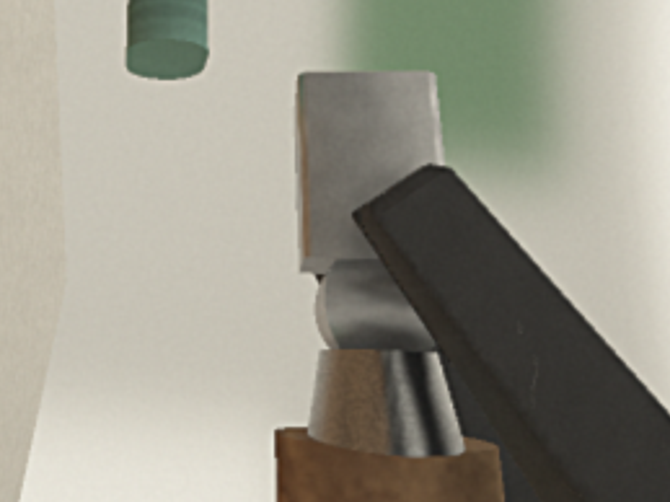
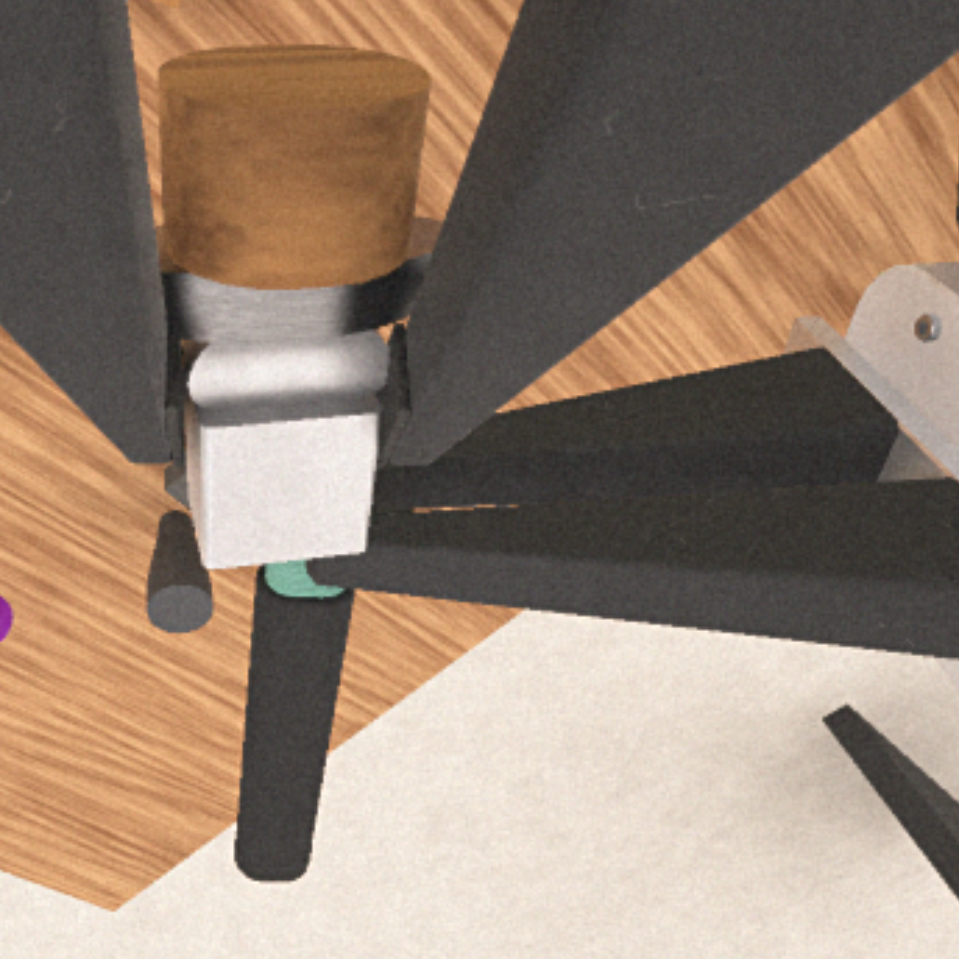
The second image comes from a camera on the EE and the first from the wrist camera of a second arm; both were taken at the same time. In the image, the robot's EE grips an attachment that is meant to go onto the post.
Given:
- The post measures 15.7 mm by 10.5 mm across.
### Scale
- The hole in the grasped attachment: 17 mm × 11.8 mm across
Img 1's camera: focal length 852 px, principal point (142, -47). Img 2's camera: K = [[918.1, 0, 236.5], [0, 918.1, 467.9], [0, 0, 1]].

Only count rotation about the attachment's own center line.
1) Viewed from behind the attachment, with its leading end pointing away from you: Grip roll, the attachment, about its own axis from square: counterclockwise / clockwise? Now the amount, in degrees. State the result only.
counterclockwise, 10°

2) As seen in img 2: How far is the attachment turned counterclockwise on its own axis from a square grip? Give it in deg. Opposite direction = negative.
10

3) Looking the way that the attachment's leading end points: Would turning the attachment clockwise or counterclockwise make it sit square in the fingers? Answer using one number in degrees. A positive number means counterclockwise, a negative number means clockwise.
-10
